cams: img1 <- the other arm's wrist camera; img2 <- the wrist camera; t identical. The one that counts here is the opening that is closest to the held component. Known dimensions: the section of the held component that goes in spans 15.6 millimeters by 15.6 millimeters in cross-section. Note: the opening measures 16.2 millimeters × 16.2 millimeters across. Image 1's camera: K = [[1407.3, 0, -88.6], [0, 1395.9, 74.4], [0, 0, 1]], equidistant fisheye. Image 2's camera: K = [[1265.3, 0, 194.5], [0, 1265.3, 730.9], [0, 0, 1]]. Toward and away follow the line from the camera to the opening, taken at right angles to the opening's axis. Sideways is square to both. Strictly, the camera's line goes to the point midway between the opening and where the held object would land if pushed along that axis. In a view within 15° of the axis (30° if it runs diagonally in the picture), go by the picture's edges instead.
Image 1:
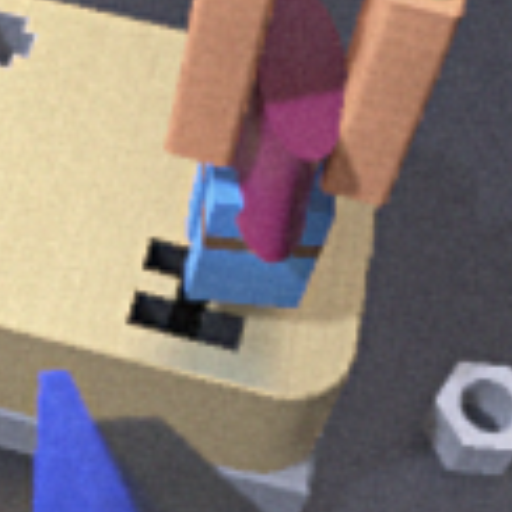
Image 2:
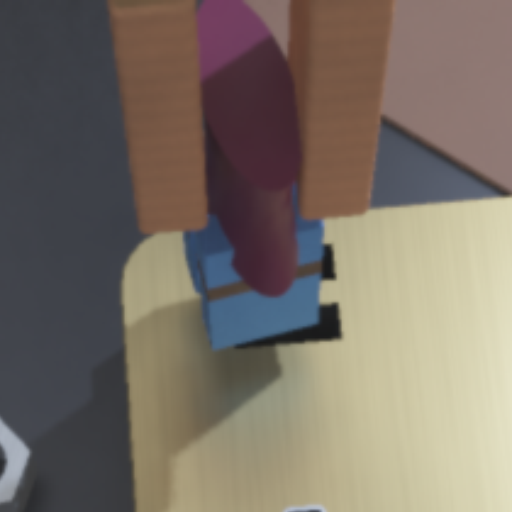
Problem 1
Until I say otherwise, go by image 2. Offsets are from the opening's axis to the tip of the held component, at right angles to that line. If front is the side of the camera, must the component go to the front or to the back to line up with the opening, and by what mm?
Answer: To the back, 4 mm.
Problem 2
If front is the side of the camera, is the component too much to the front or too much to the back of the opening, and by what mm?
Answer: Too much to the front, 4 mm.
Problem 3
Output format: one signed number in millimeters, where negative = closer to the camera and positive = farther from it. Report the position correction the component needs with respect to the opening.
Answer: 4
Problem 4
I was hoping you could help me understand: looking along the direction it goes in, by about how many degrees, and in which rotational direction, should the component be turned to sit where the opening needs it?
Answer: 11° clockwise
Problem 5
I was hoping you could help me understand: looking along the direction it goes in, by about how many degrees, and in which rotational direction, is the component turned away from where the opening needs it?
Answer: 11° counterclockwise
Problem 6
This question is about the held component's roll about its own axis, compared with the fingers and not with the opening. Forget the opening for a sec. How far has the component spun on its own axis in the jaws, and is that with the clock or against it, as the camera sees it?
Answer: 11 degrees against the clock
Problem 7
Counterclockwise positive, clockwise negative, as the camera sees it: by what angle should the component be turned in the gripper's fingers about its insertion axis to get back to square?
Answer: -11°
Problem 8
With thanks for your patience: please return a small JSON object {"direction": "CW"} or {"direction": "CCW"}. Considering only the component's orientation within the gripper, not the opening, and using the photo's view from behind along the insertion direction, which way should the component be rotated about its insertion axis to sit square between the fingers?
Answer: {"direction": "CW"}
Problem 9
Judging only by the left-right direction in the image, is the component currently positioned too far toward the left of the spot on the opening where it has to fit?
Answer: Yes
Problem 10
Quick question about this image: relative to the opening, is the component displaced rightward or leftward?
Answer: It's displaced leftward.
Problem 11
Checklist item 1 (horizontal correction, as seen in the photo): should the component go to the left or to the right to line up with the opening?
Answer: Right
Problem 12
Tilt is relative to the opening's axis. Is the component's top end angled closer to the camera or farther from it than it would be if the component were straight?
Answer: It's angled farther from the camera.
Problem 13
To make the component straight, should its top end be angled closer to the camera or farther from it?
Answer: It should be angled closer to the camera.
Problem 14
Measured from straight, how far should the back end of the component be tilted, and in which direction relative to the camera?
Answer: 2°, toward the camera
